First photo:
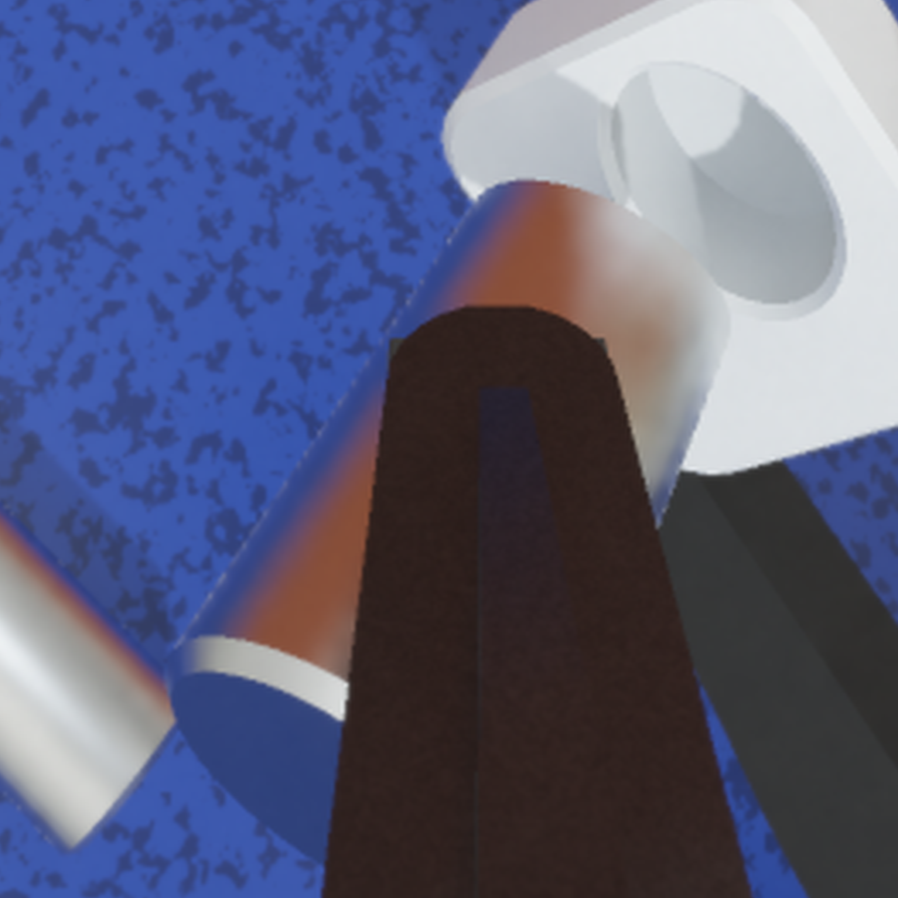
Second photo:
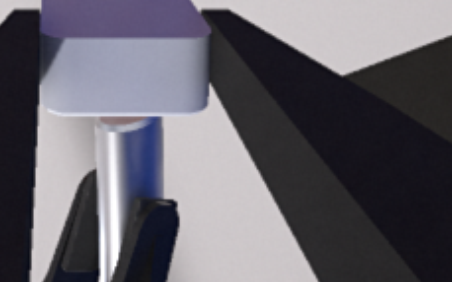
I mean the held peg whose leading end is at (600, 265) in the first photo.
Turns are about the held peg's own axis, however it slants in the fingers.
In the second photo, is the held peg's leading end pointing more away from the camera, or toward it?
Toward
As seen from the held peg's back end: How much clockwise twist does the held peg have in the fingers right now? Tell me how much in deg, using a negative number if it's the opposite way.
16
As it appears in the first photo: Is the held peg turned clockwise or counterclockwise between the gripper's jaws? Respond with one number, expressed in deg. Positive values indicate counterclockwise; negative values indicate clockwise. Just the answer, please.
-16
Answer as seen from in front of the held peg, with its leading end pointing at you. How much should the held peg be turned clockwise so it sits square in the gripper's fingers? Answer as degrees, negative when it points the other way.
16
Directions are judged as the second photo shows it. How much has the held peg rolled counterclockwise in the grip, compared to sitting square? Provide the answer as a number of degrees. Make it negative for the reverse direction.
16
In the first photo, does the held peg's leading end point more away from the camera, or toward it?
Away
